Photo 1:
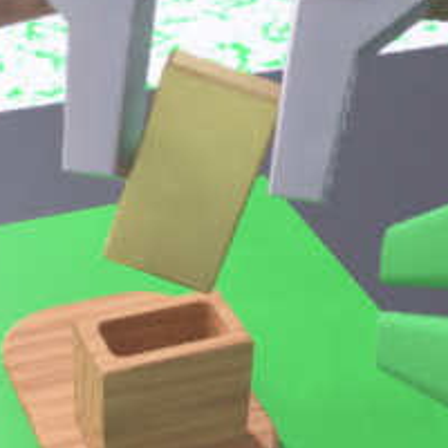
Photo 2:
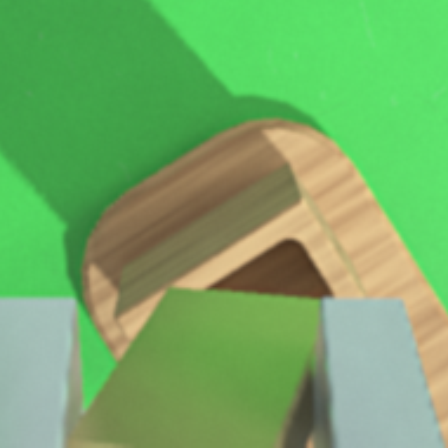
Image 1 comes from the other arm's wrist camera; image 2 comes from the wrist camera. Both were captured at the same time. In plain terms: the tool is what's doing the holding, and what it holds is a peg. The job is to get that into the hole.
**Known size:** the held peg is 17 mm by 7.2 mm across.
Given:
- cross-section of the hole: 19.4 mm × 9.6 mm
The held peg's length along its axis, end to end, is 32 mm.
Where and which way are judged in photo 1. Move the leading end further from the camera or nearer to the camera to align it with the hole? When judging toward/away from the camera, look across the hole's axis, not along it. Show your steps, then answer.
Photo 1: leading end at (159, 267), hole at (162, 328)
Photo 2: leading end at (250, 324), hole at (243, 315)
Let g be the gap along the axis, d the offset away from photo 1's camera, and s the offset to the right in photo 1
s ≈ -0.8 mm
In photo 1 it looks 8.9 mm out along the axis: 0.79 g + 0.61 d = 8.9
In photo 2 it looks 0.9 mm out along the axis: 0.28 g + 0.96 d + 0.06 s = 0.9
Solving: g = 13.6 mm, d = -3.0 mm
So: Further
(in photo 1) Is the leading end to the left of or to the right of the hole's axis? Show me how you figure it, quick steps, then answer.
Leading end at (159, 267), hole at (162, 328)
Gap along the axis ≈ 13.6 mm
Pushed straight in, it lands at (157, 340)
Its miss has a component of 5.1 px to the left
Scale that way ≈ 6.48 px/mm
Offset = 5.1 / 6.48 = 0.8 mm
So: Left
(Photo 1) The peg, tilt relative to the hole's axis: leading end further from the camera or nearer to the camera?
Nearer
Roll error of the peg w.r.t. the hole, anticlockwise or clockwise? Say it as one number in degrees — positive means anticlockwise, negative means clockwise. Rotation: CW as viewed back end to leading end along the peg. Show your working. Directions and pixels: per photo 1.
Across its leading end, its midline runs from (110, 250) to (208, 285)
Matched to the hole, that would run from (111, 265) to (205, 270)
So it's rolled about 32° clockwise
So: -32
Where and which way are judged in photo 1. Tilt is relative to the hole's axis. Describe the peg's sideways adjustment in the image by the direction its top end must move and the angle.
Left, 16°
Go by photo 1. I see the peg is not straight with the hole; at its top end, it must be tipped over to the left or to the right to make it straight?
It must be tipped to the left.
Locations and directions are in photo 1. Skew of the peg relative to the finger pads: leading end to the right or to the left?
Left
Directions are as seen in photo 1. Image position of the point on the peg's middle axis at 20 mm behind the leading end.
(201, 149)
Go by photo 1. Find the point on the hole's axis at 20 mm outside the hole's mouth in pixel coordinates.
(166, 220)
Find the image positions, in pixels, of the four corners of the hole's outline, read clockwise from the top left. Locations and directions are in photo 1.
(93, 323), (208, 298), (232, 333), (114, 359)
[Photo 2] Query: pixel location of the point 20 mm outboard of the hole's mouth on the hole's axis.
(250, 378)
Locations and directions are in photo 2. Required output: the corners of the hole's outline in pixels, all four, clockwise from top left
(145, 325), (295, 230), (342, 305), (191, 401)
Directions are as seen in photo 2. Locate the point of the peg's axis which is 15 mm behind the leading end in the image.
(215, 396)
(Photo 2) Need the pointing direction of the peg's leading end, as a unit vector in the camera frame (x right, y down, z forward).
[0.25, -0.12, 0.96]
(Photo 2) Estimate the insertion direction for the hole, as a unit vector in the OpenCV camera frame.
[0.00, 0.02, 1.00]
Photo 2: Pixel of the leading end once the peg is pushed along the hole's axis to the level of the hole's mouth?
(245, 287)
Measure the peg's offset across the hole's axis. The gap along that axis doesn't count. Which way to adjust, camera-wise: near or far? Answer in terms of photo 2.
Far.
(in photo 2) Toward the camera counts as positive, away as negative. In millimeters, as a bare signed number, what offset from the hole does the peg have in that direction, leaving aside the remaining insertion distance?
3.0
